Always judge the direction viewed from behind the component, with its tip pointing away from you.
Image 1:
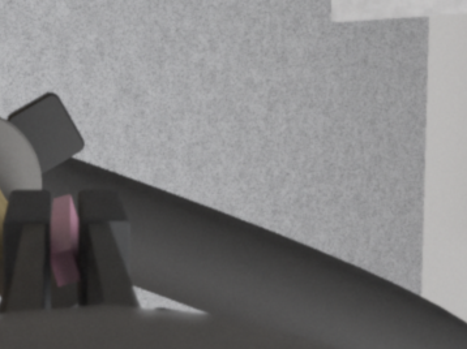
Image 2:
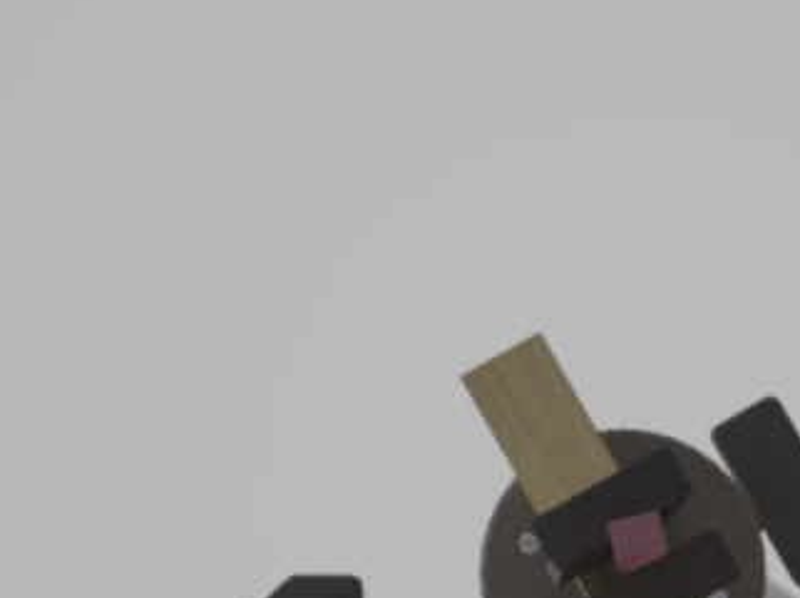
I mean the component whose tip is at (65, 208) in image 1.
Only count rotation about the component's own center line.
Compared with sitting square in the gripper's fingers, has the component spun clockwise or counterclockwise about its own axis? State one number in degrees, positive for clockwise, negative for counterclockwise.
-16.5

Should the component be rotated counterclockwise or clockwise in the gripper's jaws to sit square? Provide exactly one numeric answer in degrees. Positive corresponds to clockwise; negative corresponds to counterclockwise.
16.5
